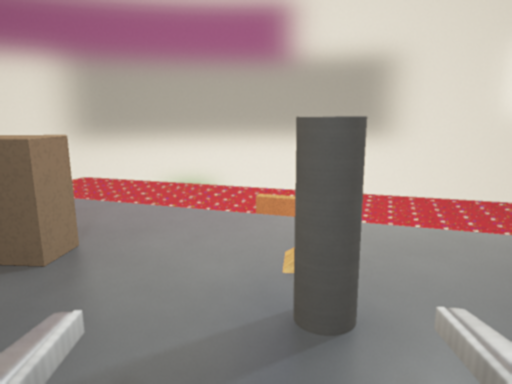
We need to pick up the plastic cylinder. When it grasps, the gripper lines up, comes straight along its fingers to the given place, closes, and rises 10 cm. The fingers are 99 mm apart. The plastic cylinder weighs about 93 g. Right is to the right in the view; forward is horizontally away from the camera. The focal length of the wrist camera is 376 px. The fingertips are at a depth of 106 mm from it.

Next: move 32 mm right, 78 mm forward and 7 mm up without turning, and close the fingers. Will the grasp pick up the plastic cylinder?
No.
